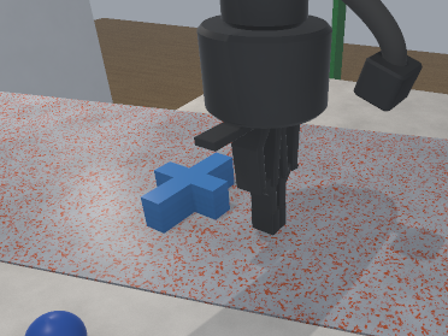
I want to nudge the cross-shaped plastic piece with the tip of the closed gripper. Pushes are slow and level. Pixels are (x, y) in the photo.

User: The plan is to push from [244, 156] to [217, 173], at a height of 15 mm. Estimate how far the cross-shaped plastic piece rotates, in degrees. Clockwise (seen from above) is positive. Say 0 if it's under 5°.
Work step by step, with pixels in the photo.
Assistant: In the photo, it goes mostly left.
The center of mass is at [192, 189].
The push's line passes through the center of mass.
Pushing left, through the center of mass, slides it with almost no turn.
Answer: 0
